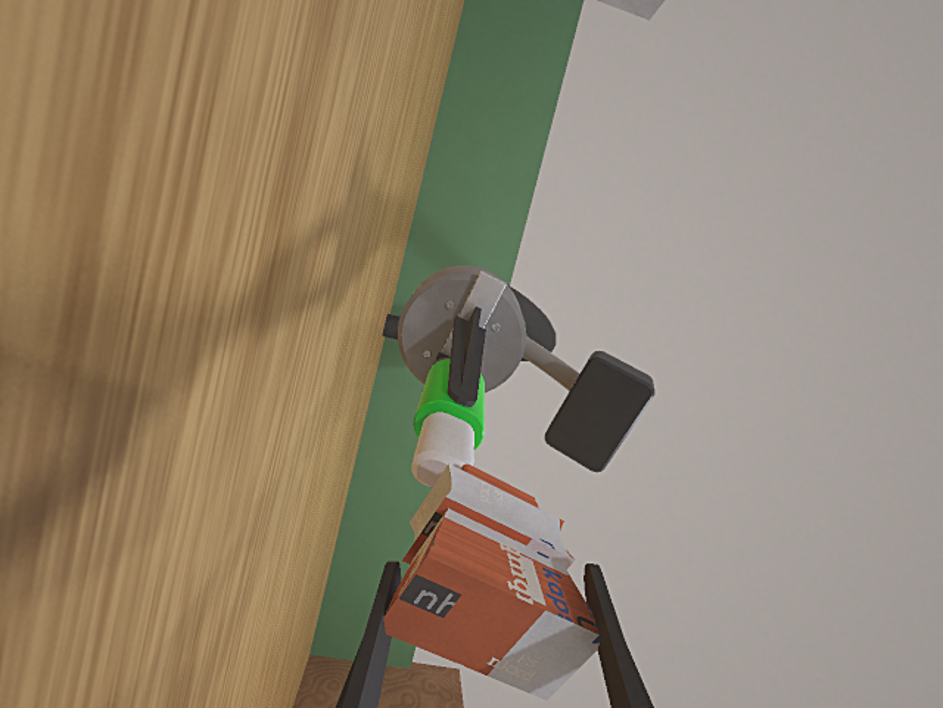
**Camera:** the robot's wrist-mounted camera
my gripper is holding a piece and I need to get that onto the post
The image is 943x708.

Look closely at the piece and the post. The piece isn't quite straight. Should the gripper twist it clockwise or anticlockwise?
anticlockwise
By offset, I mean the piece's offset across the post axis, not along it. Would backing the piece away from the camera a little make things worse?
Yes
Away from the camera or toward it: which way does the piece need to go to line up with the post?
toward
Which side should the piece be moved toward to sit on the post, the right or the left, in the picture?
left
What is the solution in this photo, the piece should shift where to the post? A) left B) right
A
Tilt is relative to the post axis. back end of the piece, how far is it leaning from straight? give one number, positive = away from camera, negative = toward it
-2°
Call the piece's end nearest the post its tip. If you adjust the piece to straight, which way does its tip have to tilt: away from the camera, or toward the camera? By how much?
Toward the camera, 2 degrees
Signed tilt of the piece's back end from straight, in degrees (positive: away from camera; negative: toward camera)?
-2°
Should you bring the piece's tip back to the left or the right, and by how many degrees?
The right, 2°
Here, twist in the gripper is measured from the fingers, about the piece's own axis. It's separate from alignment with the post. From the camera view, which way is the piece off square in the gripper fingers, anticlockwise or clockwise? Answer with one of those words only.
clockwise
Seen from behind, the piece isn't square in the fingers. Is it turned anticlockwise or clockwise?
clockwise
